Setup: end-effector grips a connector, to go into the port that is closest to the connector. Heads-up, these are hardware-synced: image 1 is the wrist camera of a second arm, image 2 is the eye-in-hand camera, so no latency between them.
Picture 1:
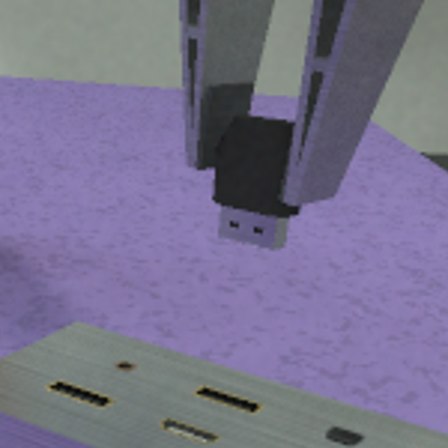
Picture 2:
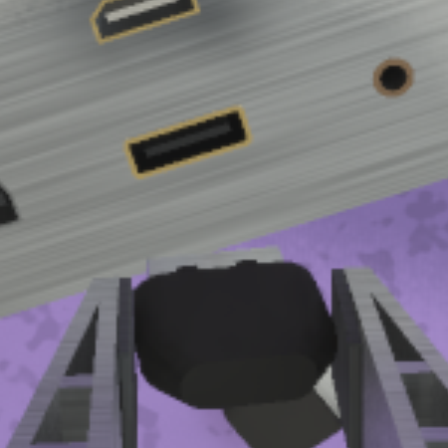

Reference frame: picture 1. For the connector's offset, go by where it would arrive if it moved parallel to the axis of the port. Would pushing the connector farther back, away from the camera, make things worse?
No
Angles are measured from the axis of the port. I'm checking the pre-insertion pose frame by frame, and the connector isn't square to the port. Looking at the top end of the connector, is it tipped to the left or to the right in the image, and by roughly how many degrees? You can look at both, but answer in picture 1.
To the left, about 2.3°
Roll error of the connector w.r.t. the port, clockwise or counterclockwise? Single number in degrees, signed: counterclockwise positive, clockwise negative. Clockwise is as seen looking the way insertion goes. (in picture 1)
-15.1
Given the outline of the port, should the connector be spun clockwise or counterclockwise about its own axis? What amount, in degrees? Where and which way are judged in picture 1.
15.1 deg counterclockwise
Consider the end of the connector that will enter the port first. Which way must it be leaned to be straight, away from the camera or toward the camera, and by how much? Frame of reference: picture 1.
Away from the camera, 2.7°
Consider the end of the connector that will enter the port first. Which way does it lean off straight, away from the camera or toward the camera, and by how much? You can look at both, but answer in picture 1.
Toward the camera, 2.7°
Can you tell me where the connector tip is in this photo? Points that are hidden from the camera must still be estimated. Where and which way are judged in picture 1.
[250, 242]
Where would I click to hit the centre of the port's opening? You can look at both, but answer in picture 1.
[228, 399]
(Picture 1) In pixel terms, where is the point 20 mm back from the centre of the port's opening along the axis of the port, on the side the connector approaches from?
[239, 328]
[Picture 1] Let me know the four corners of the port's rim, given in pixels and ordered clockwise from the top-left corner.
[194, 393], [203, 387], [261, 405], [253, 412]
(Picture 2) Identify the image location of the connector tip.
[212, 267]
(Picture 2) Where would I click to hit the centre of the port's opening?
[188, 142]
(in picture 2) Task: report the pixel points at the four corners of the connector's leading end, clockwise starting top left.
[145, 257], [277, 244], [278, 276], [147, 289]
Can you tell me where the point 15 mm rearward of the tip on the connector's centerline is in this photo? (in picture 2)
[232, 329]
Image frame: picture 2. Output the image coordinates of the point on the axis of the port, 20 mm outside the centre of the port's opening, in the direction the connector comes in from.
[199, 200]
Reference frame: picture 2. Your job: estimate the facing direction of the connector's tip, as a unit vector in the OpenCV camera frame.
[-0.14, -0.36, 0.92]
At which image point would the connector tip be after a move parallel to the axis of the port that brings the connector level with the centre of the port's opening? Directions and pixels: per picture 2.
[185, 134]
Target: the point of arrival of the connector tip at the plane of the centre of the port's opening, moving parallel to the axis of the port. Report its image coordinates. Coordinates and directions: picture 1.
[225, 401]
